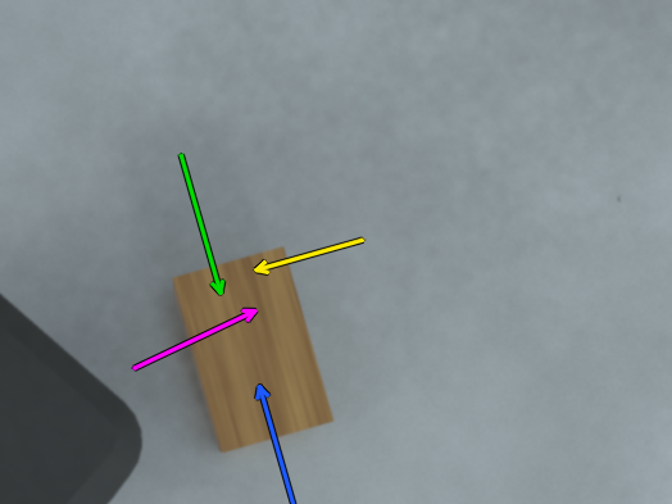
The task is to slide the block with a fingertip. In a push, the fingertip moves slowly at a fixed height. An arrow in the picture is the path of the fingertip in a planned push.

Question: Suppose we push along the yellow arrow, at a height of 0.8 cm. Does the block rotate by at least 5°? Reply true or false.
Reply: true
